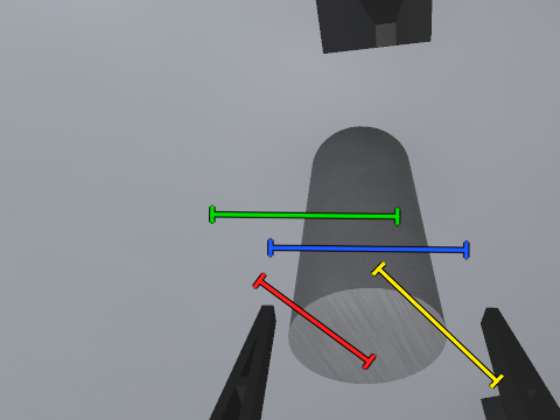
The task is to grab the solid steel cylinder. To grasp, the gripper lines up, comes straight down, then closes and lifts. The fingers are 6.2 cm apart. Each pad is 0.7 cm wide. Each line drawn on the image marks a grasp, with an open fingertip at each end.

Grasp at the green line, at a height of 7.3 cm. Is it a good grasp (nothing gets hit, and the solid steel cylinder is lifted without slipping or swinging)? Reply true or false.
false
